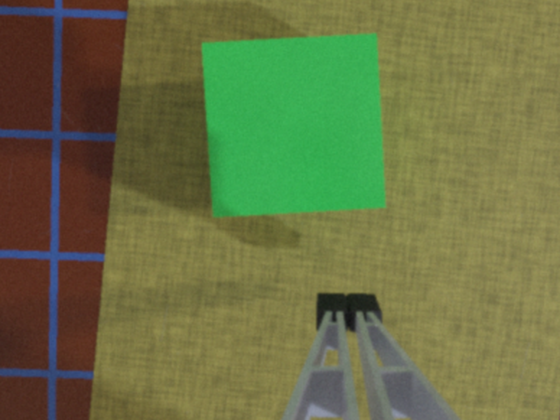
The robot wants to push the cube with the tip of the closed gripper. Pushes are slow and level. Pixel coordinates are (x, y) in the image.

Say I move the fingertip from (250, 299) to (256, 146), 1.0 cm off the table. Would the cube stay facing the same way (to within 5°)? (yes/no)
no

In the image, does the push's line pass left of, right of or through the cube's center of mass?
Left of it

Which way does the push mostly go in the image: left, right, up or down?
up
